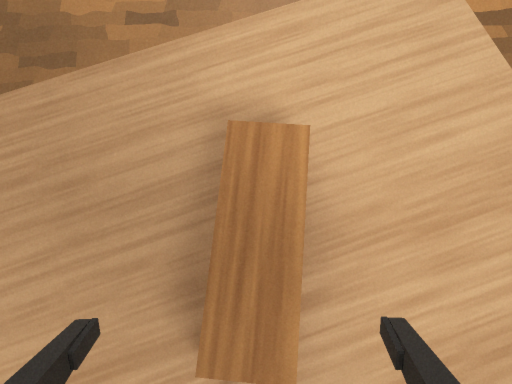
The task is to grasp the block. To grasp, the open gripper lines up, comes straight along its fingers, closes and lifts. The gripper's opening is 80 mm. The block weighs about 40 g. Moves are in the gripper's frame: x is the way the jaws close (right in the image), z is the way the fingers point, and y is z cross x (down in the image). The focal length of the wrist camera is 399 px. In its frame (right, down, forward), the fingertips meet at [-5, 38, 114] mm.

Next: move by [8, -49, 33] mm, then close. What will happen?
The fingers miss it, and close on air.

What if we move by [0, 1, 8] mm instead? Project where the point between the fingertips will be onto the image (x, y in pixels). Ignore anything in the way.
[240, 312]

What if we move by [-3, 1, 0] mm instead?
[226, 328]

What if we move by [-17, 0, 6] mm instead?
[183, 313]

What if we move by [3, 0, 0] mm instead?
[248, 324]

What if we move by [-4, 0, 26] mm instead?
[231, 279]
